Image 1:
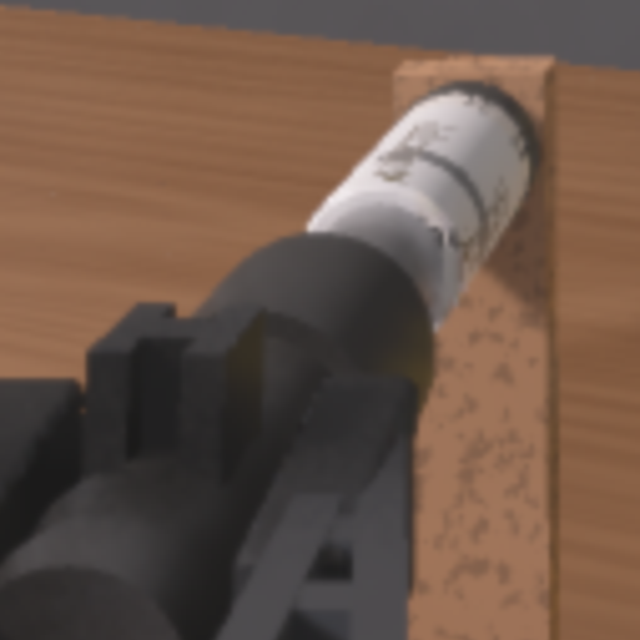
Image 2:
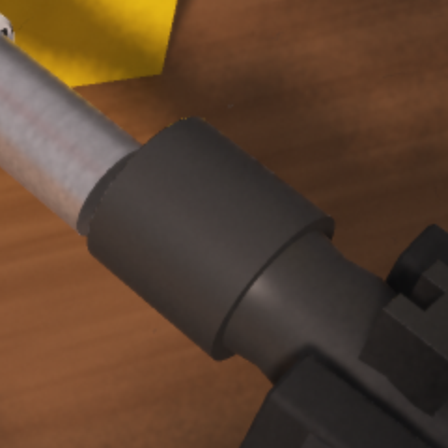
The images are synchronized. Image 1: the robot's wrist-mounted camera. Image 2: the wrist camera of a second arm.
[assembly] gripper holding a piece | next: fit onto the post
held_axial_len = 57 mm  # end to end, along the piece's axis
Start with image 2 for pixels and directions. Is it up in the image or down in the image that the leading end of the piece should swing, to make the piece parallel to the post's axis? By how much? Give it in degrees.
0 deg

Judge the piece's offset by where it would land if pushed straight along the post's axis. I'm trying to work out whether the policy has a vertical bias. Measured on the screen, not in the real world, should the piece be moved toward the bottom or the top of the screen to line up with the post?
Bottom

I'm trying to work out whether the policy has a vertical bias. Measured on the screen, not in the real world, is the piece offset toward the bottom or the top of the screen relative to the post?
Top
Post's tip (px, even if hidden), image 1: [305, 366]
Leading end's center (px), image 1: [319, 352]
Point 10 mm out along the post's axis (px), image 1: [271, 410]
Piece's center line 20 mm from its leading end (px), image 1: [248, 448]
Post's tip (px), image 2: [115, 193]
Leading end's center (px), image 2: [146, 187]
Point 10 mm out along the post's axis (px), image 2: [177, 244]
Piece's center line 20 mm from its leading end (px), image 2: [277, 292]
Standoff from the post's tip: 2.9 mm
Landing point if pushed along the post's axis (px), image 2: [129, 172]
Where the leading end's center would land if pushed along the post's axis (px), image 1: [328, 340]
